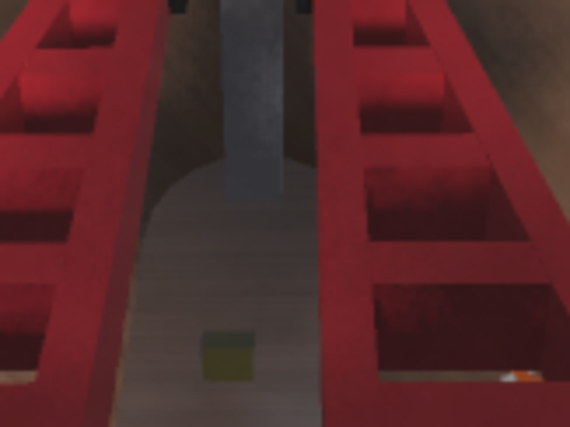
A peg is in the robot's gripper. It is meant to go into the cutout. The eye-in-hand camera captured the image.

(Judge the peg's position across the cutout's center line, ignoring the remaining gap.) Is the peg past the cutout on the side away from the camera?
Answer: Yes
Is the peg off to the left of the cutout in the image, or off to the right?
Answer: It's off to the right.
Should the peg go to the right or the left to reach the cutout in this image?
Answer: The left
